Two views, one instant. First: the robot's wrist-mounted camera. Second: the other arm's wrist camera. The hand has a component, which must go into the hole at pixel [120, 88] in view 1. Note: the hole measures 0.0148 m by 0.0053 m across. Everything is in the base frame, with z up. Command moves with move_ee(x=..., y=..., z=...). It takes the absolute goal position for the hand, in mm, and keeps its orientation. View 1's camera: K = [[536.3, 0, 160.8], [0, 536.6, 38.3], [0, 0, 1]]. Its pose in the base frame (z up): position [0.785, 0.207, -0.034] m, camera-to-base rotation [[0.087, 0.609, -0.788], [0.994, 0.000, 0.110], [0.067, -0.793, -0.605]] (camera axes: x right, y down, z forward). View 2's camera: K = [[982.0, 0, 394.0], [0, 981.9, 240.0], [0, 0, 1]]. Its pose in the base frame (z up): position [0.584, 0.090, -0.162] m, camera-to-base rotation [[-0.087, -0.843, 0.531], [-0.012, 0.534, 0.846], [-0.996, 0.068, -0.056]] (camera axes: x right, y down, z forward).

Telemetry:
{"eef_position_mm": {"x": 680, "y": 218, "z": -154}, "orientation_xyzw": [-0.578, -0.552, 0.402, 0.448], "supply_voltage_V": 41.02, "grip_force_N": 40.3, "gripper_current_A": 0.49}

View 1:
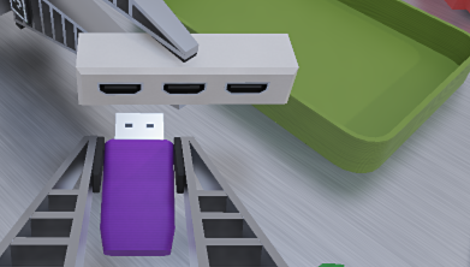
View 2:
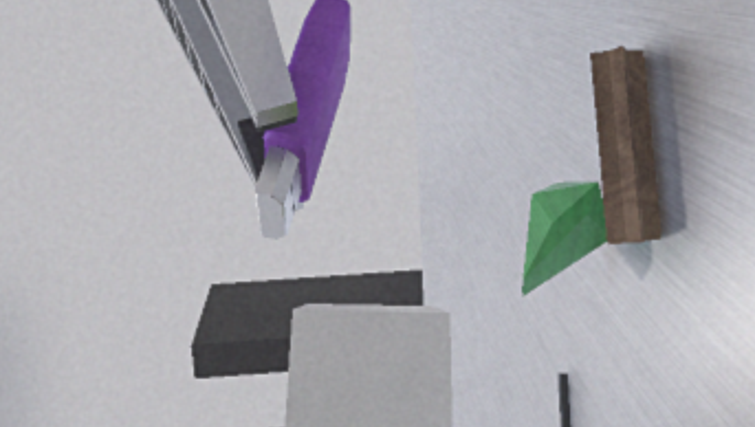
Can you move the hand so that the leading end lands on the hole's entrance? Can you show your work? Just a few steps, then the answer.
Now at {"x": 680, "y": 218, "z": -154}
Move by {"x": -26, "y": -5, "z": -13}
x: 680 - 26 = 654
y: 218 - 5 = 213
z: -154 - 13 = -167
Answer: move_ee(x=654, y=213, z=-167)
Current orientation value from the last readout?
[-0.578, -0.552, 0.402, 0.448]
